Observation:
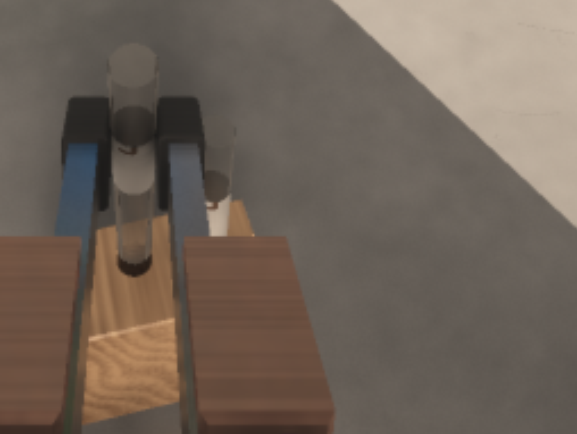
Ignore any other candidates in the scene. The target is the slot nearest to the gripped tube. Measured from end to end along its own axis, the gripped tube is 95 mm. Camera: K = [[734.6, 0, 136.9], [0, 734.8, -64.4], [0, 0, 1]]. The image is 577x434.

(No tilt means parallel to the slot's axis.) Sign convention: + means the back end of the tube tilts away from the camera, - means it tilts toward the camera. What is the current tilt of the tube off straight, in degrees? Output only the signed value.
-10.1

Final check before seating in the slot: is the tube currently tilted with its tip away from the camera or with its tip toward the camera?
It is tilted with its tip 10.1° away from the camera.

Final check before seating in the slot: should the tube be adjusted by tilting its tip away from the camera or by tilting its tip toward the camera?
It should be adjusted by tilting its tip 10.1° toward the camera.
